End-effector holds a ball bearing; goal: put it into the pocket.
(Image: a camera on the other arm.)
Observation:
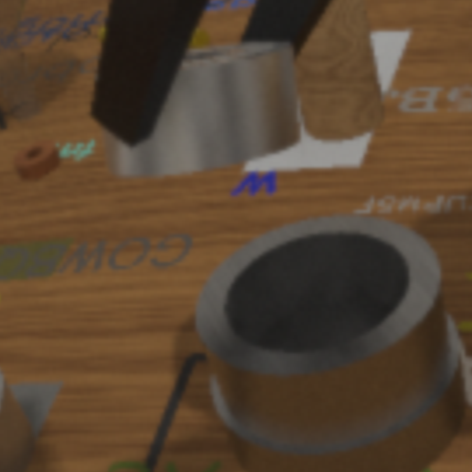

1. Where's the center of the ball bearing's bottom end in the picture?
(204, 151)
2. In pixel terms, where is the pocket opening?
(316, 288)
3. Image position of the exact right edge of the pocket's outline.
(406, 262)
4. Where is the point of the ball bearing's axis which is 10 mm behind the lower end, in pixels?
(197, 101)
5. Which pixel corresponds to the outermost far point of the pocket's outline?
(299, 237)
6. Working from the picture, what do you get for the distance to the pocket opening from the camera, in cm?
21.0 cm
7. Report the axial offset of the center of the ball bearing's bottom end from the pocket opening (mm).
29
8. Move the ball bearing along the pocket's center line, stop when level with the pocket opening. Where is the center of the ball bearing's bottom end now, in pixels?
(238, 267)
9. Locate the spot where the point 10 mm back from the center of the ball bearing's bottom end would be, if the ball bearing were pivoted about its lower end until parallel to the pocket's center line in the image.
(191, 107)
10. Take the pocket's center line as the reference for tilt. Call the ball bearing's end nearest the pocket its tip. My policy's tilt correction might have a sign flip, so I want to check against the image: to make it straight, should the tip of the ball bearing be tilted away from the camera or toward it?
The tip should be tilted away from the camera.
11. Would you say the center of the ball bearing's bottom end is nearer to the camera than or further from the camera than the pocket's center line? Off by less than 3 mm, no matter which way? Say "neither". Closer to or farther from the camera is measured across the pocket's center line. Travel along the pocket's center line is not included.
further
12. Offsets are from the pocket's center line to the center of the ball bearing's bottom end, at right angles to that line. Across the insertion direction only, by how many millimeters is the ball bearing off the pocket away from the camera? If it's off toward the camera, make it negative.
+15 mm
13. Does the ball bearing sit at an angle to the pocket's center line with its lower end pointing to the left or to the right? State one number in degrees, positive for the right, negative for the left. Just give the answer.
-7
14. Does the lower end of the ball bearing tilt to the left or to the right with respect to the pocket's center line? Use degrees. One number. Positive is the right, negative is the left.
-7
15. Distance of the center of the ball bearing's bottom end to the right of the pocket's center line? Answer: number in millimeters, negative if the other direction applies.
-14
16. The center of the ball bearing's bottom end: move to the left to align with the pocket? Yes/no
no
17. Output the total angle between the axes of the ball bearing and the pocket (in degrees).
20
